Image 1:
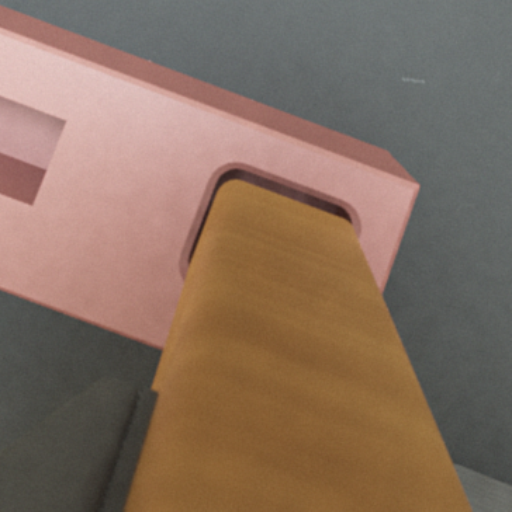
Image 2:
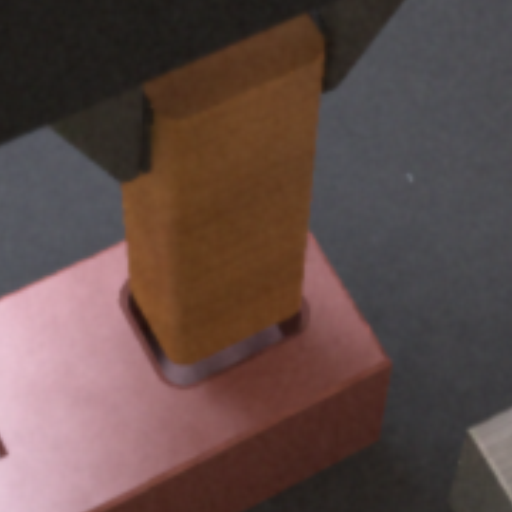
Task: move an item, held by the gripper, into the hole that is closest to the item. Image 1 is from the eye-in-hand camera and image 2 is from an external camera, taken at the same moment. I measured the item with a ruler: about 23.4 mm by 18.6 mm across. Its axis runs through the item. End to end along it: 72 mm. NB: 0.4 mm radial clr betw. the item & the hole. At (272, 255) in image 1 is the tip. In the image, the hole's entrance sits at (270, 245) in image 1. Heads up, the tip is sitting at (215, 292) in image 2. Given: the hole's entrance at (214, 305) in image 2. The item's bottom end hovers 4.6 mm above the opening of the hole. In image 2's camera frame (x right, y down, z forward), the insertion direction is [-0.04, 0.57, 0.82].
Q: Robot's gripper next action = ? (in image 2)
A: It's lined up and straight, so guide it straight in.
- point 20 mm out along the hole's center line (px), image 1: (271, 294)
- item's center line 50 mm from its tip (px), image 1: (277, 465)
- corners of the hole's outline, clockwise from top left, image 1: (223, 163), (359, 215), (318, 329), (180, 277)
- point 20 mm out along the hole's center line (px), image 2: (213, 246)
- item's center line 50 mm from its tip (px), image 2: (215, 127)
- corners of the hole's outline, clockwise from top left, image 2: (119, 289), (252, 226), (310, 321), (174, 389)
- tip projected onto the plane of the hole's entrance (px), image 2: (215, 304)
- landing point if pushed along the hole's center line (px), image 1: (271, 246)
